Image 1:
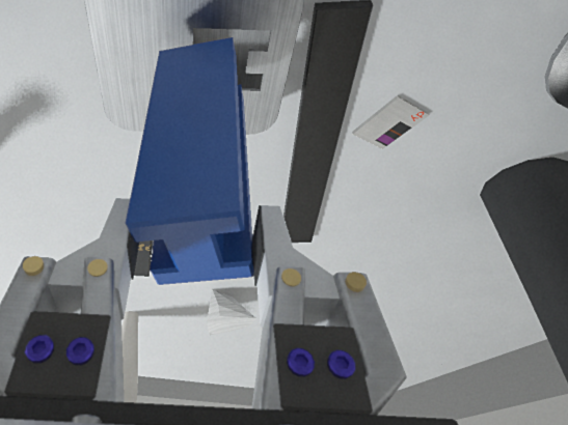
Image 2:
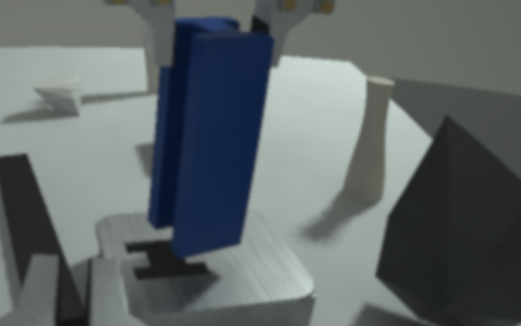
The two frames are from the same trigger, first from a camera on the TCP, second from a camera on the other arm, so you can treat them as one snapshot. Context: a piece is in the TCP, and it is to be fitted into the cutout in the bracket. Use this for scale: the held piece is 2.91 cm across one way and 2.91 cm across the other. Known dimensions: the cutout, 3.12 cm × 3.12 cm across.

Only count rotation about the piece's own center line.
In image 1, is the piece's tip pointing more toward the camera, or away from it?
away
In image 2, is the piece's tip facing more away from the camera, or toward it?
away
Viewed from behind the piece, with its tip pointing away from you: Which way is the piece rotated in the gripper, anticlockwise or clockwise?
anticlockwise
